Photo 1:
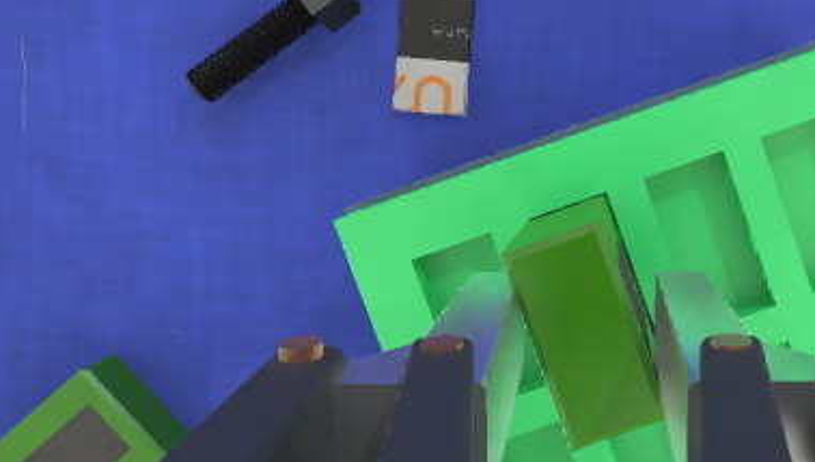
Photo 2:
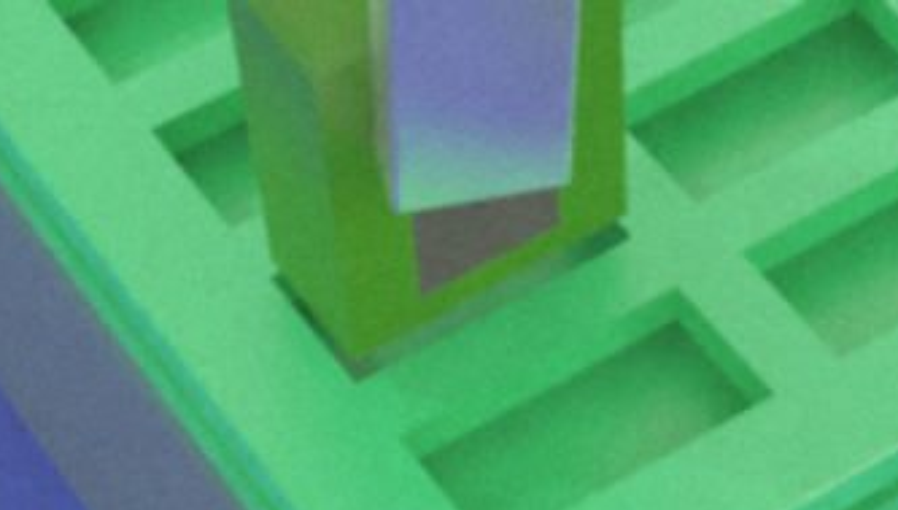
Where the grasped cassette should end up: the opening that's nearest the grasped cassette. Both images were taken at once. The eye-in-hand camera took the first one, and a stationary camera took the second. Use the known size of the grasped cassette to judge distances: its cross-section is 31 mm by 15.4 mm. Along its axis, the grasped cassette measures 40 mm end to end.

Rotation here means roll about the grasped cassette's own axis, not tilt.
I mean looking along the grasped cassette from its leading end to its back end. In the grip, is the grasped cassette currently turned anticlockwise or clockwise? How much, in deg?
Clockwise, 19 degrees
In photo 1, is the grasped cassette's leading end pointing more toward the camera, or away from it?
Away
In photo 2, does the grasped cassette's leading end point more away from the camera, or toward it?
Away
